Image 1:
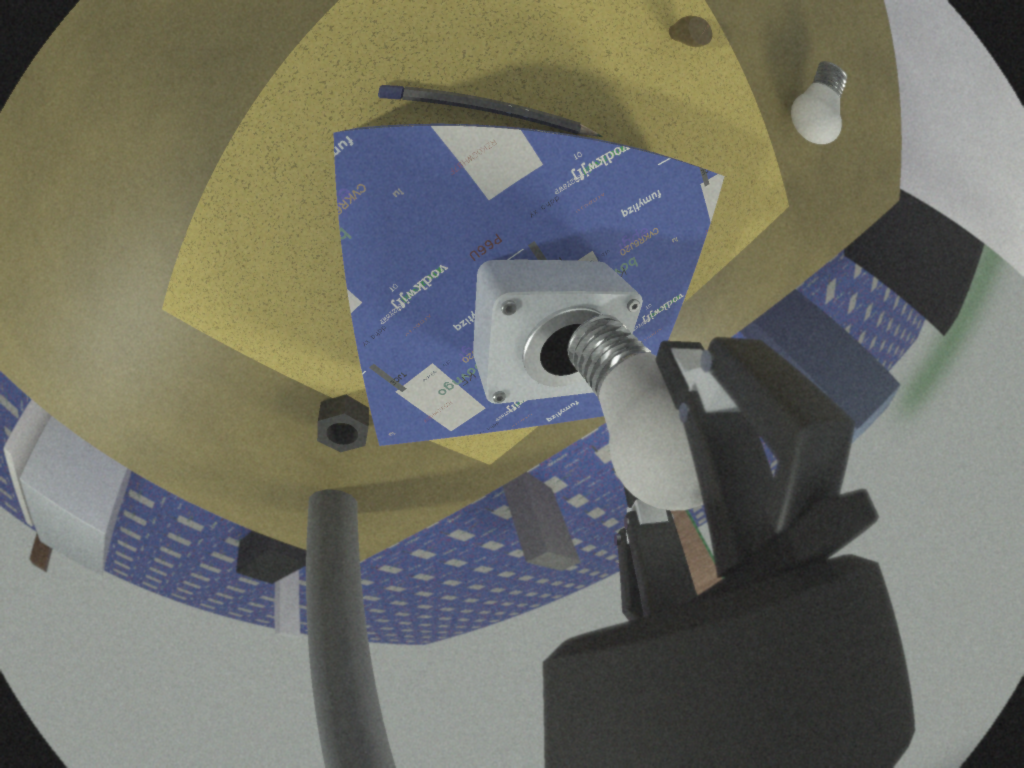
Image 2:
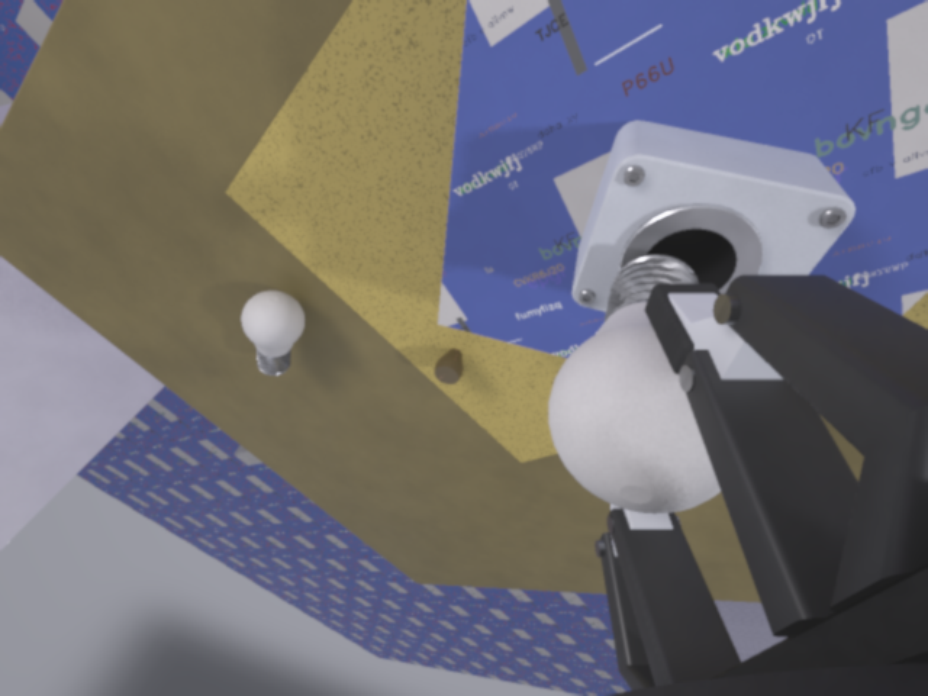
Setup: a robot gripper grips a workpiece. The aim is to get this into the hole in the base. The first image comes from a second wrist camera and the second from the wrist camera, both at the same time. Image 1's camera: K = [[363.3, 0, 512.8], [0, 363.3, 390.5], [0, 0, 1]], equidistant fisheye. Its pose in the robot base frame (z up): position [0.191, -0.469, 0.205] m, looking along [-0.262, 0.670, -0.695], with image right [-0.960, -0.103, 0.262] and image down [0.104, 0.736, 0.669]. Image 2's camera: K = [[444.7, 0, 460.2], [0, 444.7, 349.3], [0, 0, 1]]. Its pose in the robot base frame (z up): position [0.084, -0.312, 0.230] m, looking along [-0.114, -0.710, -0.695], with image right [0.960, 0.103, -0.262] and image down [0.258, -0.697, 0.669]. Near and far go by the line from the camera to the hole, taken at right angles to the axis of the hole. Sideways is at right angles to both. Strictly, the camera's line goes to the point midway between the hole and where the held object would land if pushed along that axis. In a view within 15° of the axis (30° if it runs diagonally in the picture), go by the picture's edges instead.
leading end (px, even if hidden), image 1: [594, 340]
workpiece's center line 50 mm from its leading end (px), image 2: [643, 403]
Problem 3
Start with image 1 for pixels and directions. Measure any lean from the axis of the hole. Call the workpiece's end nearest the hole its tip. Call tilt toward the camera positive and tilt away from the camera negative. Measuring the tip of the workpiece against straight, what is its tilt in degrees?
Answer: +3°
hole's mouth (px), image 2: [687, 267]
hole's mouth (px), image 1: [570, 351]
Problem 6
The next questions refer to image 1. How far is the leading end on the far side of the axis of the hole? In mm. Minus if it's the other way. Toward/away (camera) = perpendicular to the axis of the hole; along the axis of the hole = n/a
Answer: -1.1
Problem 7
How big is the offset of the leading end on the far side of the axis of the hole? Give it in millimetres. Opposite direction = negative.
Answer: -1.1
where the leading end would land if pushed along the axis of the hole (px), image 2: [653, 281]
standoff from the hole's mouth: 4.0 mm
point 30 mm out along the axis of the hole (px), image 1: [601, 401]
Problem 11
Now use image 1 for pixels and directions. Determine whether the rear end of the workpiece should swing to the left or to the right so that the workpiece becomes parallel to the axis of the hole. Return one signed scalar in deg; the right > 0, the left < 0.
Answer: -4
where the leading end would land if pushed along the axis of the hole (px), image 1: [590, 334]
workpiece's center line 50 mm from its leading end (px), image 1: [670, 431]
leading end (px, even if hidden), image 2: [653, 288]
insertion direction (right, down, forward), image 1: [-0.26, -0.67, 0.70]
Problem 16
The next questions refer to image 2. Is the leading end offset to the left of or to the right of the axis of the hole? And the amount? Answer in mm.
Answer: left, 10.1 mm
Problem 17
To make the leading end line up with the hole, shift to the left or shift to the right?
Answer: right
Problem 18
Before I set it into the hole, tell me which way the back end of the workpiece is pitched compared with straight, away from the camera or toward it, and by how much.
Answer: Toward the camera by 2°
